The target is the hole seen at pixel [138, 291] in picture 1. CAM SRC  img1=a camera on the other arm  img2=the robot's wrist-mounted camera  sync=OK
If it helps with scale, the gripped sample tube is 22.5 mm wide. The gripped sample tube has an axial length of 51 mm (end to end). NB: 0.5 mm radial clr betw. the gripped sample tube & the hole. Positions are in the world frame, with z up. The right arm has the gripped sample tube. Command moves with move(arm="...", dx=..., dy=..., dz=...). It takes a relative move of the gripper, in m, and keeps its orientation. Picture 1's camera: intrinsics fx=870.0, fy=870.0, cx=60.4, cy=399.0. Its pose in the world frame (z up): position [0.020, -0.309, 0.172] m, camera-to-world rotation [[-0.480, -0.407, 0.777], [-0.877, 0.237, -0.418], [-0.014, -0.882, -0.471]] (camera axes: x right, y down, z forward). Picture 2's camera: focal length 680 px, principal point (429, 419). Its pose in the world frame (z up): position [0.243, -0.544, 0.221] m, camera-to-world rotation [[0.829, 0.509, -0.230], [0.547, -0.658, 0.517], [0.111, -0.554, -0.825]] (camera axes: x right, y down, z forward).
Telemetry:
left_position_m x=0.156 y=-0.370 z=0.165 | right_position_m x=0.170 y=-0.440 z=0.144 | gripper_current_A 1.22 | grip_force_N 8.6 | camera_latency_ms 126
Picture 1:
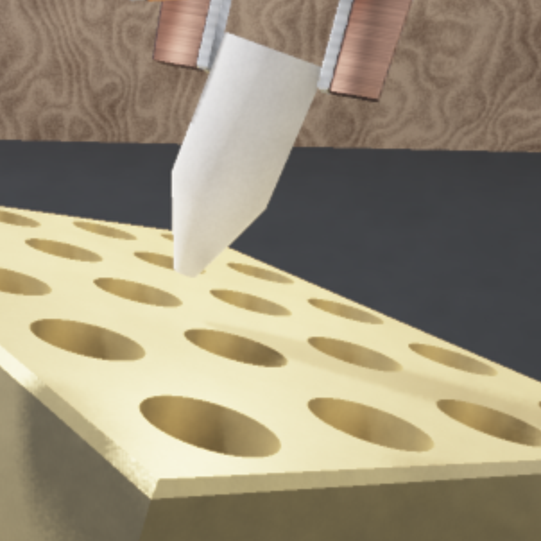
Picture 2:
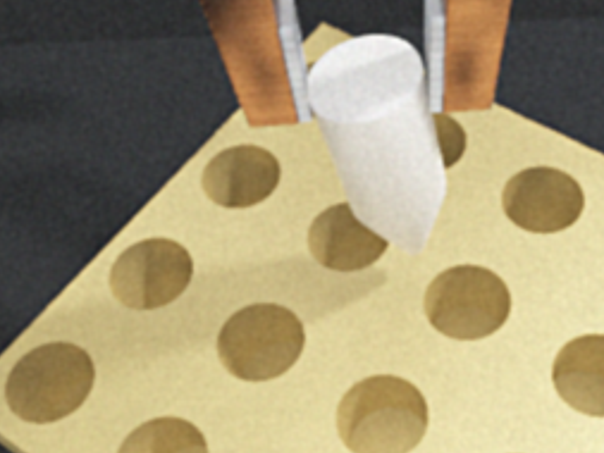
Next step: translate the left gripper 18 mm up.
move(arm="left", dx=0.000, dy=0.000, dz=0.018)
